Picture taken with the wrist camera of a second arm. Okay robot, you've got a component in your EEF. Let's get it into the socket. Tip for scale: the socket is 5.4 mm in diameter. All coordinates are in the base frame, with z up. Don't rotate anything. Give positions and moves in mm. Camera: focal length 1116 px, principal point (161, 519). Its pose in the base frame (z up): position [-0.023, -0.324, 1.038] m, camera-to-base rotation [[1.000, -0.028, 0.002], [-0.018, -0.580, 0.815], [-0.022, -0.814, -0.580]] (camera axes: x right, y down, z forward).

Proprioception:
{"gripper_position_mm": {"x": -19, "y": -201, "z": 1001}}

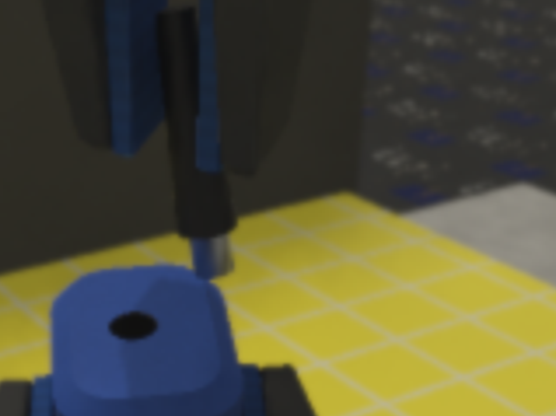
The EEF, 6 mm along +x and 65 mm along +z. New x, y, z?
{"x": -13, "y": -201, "z": 1066}
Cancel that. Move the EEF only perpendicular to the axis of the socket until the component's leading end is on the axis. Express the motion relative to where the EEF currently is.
{"x": -10, "y": -6, "z": -1}
